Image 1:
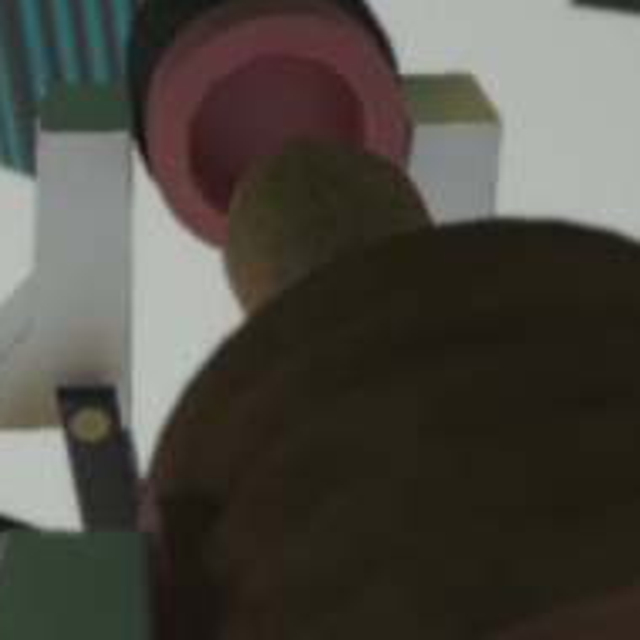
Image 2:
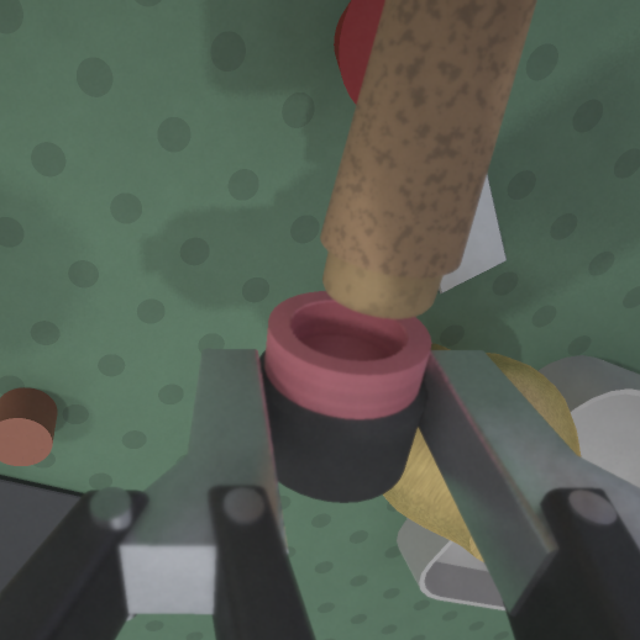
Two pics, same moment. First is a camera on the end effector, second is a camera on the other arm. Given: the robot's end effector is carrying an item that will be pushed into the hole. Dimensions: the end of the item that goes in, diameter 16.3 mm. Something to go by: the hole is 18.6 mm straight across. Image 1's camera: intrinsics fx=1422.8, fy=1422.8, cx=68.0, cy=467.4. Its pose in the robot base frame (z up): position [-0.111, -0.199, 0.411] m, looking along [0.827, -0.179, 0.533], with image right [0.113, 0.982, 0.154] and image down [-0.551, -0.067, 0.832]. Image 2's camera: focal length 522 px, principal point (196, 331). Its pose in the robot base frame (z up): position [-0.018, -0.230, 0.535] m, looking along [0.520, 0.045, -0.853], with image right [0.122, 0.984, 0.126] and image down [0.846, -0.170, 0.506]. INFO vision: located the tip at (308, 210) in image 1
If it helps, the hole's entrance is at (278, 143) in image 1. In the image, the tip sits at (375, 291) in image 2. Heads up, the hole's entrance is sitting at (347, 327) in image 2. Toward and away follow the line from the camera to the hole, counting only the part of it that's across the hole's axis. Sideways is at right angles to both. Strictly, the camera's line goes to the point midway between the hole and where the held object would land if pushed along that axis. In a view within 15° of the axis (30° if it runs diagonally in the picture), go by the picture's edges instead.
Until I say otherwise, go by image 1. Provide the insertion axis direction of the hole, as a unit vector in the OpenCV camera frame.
[-0.01, -0.56, 0.83]
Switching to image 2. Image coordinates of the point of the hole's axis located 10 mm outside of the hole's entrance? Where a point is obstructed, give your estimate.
(357, 273)
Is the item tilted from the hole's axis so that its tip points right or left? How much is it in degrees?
left, 3.4°
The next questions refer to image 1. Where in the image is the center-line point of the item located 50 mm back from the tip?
(457, 519)
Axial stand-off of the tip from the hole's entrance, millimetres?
8.7 mm
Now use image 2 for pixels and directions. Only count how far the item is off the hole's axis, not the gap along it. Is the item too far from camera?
No
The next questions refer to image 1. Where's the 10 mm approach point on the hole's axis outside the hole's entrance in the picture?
(292, 182)
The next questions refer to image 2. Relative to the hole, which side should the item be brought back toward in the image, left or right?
Left
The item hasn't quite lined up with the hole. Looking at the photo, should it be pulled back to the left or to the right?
It should be pulled back to the left.
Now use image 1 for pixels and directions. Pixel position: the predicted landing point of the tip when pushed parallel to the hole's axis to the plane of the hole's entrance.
(296, 176)
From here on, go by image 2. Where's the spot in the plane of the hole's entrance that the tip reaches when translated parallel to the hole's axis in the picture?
(365, 339)
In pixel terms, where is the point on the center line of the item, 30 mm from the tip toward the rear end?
(437, 72)
